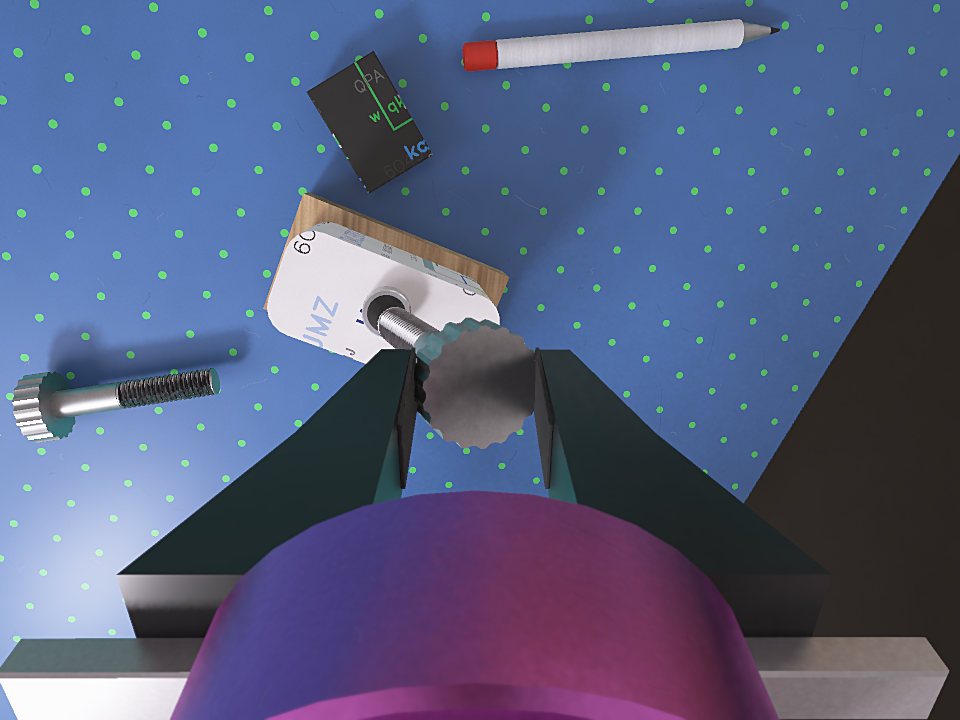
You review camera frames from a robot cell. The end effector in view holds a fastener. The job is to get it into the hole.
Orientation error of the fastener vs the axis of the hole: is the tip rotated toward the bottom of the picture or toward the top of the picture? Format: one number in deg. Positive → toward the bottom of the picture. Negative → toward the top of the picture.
0

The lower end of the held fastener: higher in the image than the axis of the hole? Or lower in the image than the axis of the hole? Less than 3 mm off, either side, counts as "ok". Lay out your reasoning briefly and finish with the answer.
Tip at (394, 324), hole at (386, 314)
Gap along the axis ≈ 10.4 mm
Pushed straight in, it lands at (394, 318)
Its miss has a component of 4.2 px toward the bottom of the picture
Scale that way ≈ 2.92 px/mm
Offset = 4.2 / 2.92 = 1.4 mm
Answer: ok

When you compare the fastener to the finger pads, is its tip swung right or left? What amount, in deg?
left, 22°

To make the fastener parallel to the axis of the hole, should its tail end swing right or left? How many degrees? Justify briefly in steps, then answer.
Tip at (394, 324)
50 mm back along its center line: (446, 361)
If it were straight, that would be at (393, 365)
The difference has a component of 53.2 px right
At about 3.95 px/mm, that's 53.2 / 3.95 = 13.5 mm
Its tail end leans asin(13.5 / 50) = 16° that way, so its tip points left
Answer: left, 16°
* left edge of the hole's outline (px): (367, 314)
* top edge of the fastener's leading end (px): (394, 306)
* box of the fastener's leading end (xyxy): [377, 306, 411, 341]
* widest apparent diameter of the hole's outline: 39 px
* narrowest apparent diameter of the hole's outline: 38 px
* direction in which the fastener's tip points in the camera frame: [-0.38, -0.24, 0.89]
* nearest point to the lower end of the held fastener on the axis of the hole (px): (386, 320)
